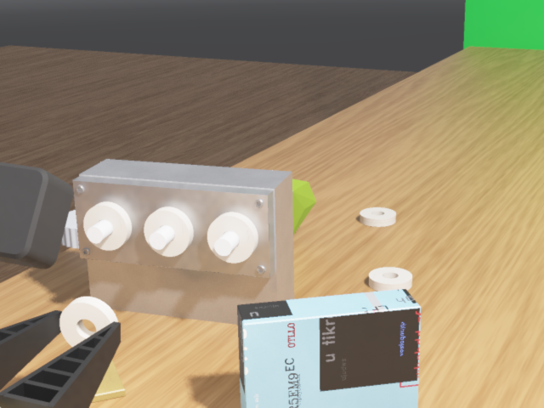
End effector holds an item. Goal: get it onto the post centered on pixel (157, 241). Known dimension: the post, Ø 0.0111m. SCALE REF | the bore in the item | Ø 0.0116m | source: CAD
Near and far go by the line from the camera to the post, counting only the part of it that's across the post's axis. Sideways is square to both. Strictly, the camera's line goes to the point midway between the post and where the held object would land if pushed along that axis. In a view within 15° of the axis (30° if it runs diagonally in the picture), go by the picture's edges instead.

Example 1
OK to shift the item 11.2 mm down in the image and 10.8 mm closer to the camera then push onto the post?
Not yet. That move goes the wrong way. Swing the item's tail end 3.2° up in the image, pivoting on its leading end. Shift the item 11.2 mm up in the image and 10.8 mm closer to the camera. Then push it straight on.
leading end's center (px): (92, 322)
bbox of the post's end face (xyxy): [149, 232, 165, 249]
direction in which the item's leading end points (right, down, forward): [0.26, -0.35, 0.90]
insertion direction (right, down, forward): [0.30, -0.30, 0.90]
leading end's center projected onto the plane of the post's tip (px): (158, 264)
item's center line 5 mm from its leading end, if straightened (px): (87, 326)
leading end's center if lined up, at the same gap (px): (90, 296)
